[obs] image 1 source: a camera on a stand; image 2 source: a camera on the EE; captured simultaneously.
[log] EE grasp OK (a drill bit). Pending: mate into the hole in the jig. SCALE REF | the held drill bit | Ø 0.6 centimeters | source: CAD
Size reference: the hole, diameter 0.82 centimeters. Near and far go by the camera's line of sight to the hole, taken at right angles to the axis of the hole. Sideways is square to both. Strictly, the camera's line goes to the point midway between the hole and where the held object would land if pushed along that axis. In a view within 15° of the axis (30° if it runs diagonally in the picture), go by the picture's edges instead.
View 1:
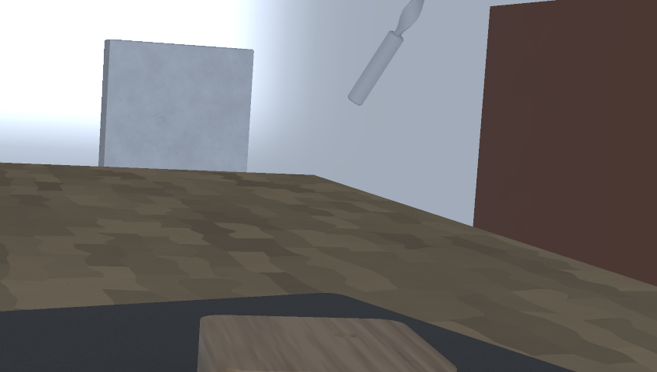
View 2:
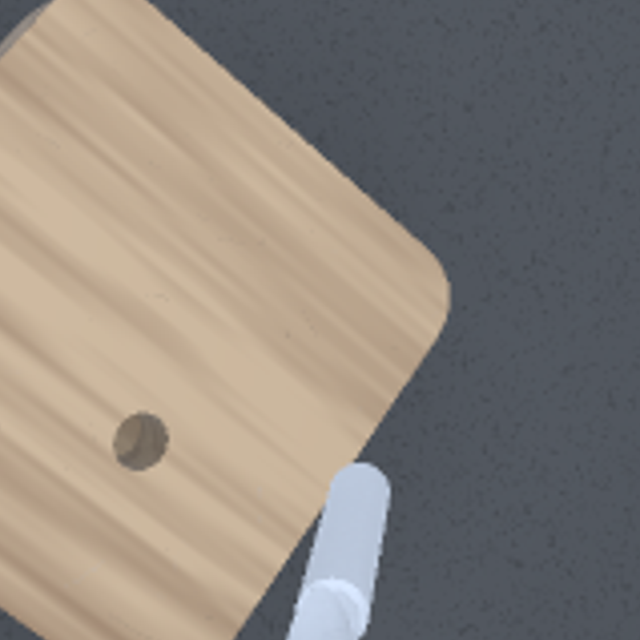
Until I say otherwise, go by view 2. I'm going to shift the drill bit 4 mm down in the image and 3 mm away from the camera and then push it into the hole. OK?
Not yet. Swing the drill bit's tail end 21° up in the image and 21° away from the camera, pivoting on its leading end. Then make that move, and guide it straight in.
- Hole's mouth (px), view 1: (345, 335)
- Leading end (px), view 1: (353, 101)
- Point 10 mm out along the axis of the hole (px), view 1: (347, 307)
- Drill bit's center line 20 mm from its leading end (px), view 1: (384, 53)
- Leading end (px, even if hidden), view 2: (360, 490)
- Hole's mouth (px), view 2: (141, 441)
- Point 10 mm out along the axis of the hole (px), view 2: (159, 450)
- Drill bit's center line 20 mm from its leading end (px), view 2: (340, 576)
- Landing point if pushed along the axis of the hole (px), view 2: (137, 406)
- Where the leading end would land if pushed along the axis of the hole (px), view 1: (337, 337)
